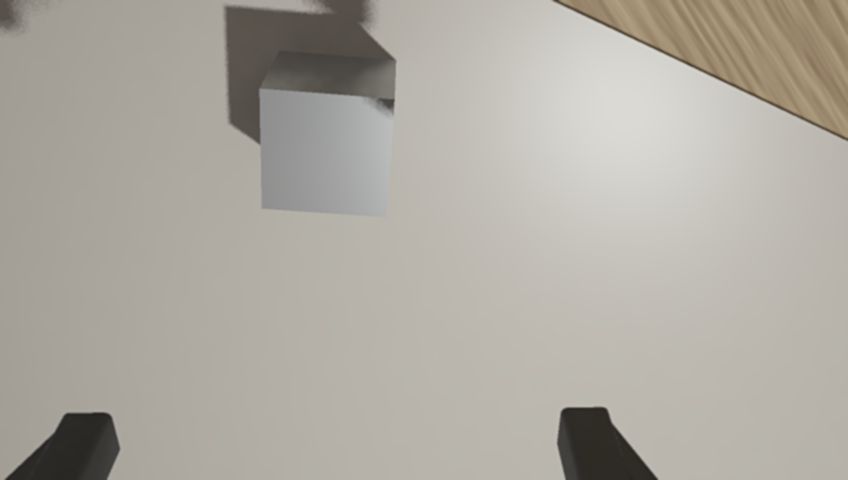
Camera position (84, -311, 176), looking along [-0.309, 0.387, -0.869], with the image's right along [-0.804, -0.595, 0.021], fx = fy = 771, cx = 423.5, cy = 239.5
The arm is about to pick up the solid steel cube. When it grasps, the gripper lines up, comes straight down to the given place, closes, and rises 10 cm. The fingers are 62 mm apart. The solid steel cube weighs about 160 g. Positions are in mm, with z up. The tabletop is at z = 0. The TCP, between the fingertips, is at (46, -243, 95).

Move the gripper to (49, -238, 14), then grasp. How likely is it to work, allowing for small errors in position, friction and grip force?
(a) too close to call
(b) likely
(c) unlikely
a

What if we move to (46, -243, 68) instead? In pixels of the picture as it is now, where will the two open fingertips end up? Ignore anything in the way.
(168, 319) and (531, 316)
